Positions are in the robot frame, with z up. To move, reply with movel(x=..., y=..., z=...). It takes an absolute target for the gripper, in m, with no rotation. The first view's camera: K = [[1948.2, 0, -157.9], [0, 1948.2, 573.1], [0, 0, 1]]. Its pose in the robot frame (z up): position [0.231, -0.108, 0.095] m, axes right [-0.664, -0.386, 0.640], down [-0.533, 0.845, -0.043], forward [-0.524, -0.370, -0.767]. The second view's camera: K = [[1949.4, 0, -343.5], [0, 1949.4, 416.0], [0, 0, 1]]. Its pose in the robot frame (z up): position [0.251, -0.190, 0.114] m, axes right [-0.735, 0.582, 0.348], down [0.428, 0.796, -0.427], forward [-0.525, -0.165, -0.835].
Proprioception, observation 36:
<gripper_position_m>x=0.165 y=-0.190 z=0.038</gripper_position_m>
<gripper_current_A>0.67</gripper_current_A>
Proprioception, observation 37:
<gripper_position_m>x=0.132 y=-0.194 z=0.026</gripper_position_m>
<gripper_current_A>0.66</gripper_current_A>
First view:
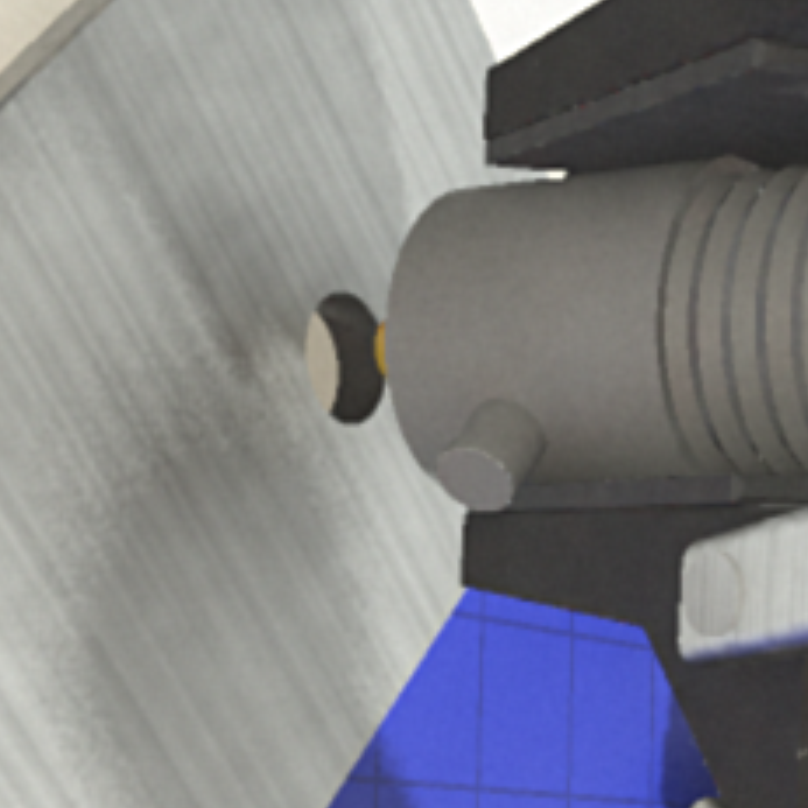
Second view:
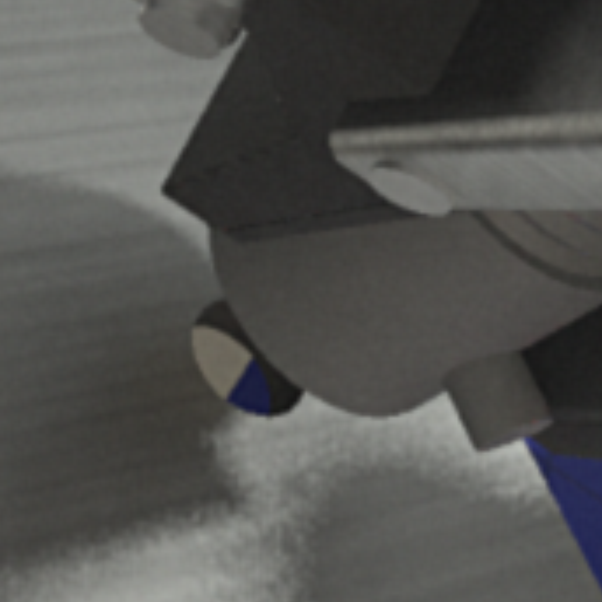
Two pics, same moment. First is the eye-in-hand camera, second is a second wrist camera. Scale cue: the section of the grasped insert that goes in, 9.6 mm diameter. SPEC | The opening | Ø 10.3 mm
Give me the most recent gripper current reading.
0.66 A
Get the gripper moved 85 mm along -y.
movel(x=0.132, y=-0.279, z=0.026)
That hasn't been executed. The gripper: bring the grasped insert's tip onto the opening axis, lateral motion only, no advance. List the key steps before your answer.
Now at x=0.132 y=-0.194 z=0.026
Move by x=0.001 y=0.001 z=0.000
x: 0.132 + 0.001 = 0.133
y: -0.194 + 0.001 = -0.193
z: 0.026 + 0.000 = 0.026
Answer: movel(x=0.133, y=-0.193, z=0.026)
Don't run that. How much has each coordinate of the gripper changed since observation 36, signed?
x=-0.033 y=-0.004 z=-0.012
